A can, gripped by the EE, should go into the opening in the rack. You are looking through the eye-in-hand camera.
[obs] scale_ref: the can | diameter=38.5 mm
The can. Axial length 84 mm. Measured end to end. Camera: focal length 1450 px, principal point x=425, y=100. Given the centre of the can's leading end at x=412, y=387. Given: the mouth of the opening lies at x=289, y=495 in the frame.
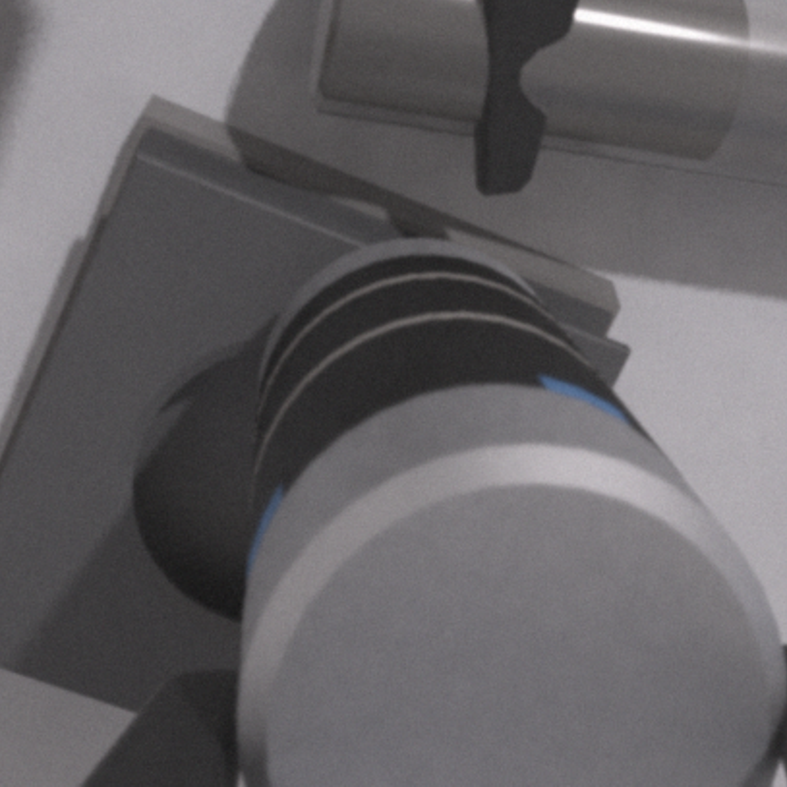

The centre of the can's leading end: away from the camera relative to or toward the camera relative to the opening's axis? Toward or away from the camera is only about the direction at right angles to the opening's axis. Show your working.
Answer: Leading end at x=412, y=387, opening at x=289, y=495
Gap along the axis ≈ 9.5 mm
Pushed straight in, it lands at x=407, y=357
Its miss has a component of 128.9 px toward the camera
Scale that way ≈ 6.95 px/mm
Offset = 128.9 / 6.95 = 18.5 mm
Answer: Toward

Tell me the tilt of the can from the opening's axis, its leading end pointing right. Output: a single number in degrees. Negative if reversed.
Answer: -1

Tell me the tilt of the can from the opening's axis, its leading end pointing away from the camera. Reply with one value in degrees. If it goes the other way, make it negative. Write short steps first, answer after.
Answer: Leading end at x=412, y=387
50 mm back along its center line: x=461, y=539
If it were straight, that would be at x=450, y=613
The difference has a component of 70.4 px toward the camera
At about 9.82 px/mm, that's 70.4 / 9.82 = 7.2 mm
Its rear end leans asin(7.2 / 50) = 8° that way, so its leading end points away from the camera
Answer: 8

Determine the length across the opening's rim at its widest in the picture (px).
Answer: 313 px

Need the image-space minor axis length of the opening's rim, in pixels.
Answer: 282 px

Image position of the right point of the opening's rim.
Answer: x=444, y=483

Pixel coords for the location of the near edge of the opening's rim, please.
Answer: x=279, y=349

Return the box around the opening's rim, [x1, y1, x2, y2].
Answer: [131, 349, 444, 633]

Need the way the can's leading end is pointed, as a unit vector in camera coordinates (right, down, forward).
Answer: [-0.10, -0.08, 0.99]
